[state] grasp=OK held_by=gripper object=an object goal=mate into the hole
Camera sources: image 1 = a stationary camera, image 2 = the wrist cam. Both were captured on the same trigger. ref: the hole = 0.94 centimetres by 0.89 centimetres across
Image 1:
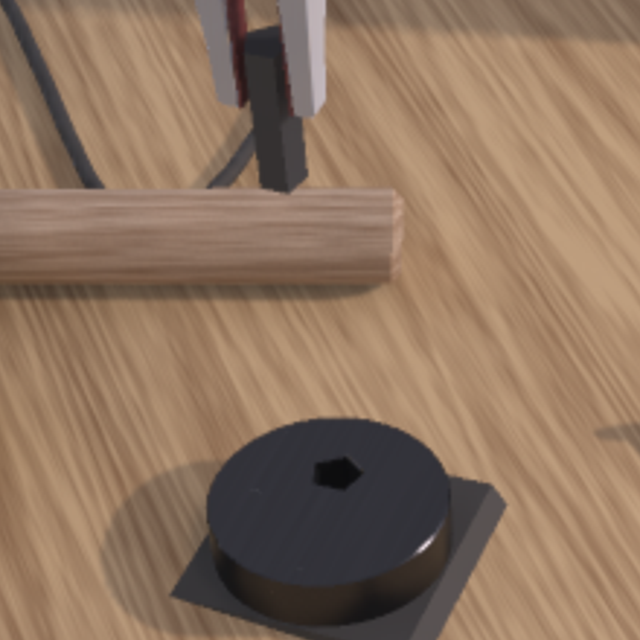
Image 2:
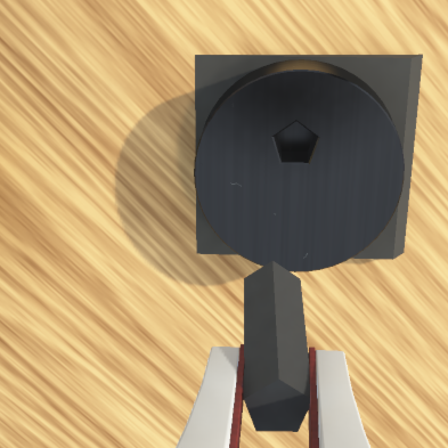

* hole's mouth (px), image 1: (337, 472)
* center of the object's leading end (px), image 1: (282, 177)
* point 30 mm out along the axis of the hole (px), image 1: (324, 350)
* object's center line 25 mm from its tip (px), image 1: (269, 62)
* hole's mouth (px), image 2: (295, 144)
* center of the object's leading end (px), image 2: (271, 286)
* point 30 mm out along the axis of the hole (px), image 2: (295, 189)
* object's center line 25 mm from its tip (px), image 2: (276, 387)
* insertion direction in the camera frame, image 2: [0.07, -0.44, 0.90]
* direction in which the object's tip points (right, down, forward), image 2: [0.03, -0.53, 0.85]
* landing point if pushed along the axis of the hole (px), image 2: (278, 154)
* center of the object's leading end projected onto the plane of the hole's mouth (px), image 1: (315, 475)
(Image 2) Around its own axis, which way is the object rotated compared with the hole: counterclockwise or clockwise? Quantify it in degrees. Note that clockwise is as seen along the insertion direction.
0°
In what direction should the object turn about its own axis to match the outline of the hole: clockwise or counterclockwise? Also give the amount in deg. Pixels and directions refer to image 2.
0°
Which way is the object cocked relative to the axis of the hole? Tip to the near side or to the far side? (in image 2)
near side
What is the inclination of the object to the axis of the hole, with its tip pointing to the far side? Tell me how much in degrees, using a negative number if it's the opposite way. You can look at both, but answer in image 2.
-6
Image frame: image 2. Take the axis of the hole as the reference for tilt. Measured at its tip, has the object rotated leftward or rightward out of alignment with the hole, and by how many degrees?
Leftward, 3°
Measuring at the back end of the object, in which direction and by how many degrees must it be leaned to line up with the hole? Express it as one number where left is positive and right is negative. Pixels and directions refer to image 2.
+3°
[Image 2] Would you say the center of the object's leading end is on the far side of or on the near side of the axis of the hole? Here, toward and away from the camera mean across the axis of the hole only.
far side
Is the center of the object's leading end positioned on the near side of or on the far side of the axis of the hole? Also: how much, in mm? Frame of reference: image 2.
far side, 2.1 mm
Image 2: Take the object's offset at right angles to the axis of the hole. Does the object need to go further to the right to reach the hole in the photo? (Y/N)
Y
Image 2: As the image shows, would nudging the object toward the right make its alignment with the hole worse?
No
